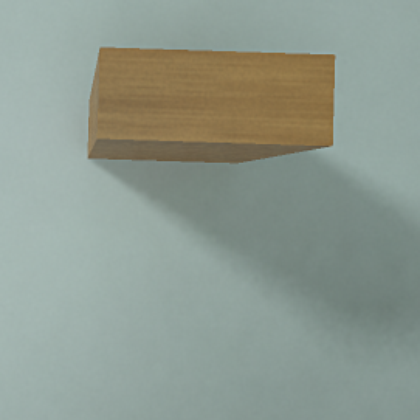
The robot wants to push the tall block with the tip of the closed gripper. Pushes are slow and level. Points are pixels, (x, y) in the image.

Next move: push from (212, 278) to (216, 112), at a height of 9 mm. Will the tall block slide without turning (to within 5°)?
No.
